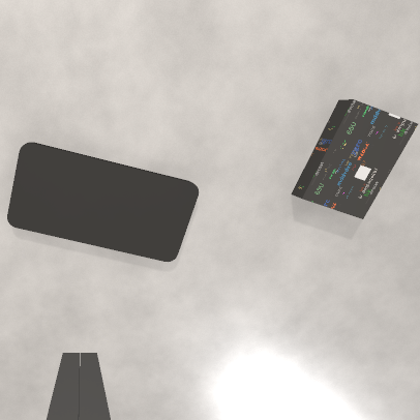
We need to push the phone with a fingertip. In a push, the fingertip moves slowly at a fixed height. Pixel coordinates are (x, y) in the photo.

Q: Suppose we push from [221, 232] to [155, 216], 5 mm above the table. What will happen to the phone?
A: It slides along with almost no turn.
